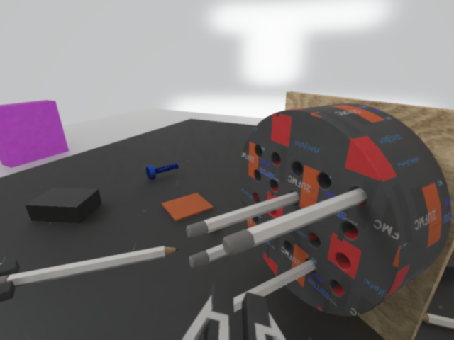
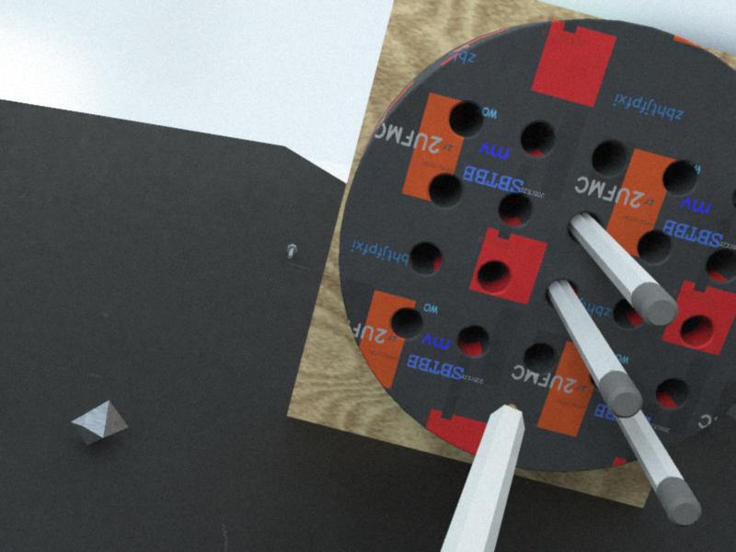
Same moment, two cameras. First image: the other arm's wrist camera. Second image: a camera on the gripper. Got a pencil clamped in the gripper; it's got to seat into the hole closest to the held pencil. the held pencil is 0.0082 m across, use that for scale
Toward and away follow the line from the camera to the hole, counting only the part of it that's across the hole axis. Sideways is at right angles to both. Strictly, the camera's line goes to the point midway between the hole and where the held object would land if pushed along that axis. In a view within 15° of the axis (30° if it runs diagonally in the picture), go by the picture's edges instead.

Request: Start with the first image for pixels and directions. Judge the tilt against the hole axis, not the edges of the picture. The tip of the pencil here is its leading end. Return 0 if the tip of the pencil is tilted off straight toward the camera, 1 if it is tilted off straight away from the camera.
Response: 0
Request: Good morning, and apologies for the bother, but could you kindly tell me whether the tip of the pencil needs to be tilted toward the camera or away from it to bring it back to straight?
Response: Away
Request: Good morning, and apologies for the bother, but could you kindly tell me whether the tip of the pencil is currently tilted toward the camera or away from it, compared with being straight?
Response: Toward
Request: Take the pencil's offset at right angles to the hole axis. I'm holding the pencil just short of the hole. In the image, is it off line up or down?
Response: down
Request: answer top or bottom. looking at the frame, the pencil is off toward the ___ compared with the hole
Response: bottom
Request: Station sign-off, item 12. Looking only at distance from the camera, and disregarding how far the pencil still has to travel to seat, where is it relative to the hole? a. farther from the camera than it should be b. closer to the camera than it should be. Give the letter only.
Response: a
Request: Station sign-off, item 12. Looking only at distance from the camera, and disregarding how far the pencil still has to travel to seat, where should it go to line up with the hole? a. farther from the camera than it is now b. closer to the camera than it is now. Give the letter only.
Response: b
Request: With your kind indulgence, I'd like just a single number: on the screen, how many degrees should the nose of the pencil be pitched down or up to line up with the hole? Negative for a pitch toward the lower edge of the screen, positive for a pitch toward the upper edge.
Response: +8.5°
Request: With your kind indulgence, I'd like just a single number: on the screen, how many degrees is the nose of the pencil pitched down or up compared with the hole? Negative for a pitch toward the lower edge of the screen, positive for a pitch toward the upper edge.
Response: -8.5°
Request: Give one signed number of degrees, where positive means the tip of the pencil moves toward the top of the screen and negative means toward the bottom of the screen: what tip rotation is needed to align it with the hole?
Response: 8.5
